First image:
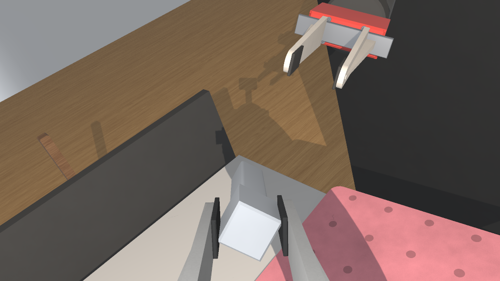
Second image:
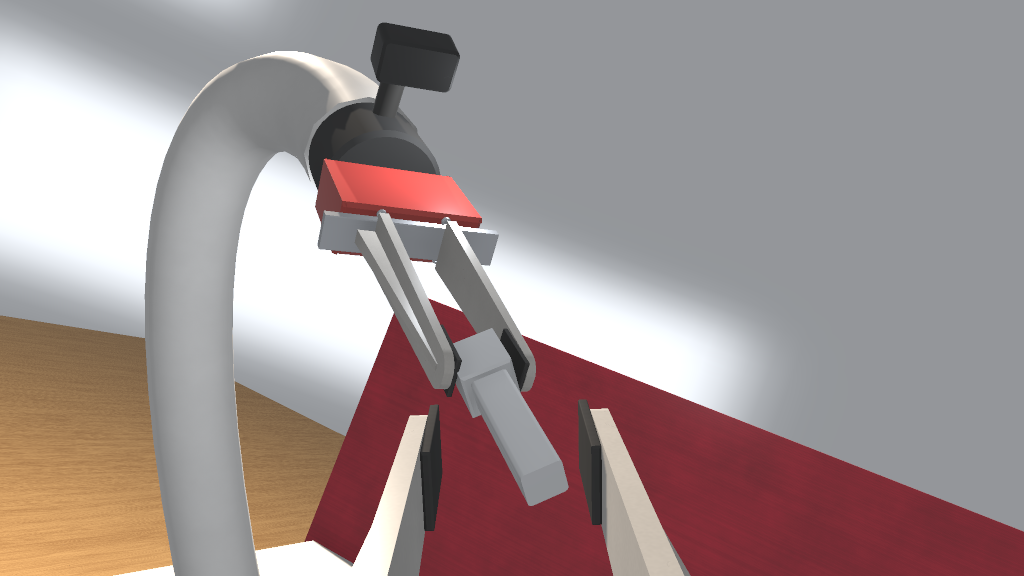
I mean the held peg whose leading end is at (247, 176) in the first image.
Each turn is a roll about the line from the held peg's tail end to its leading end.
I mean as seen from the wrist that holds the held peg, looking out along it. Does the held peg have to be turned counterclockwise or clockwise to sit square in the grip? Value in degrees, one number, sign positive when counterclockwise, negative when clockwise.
+29
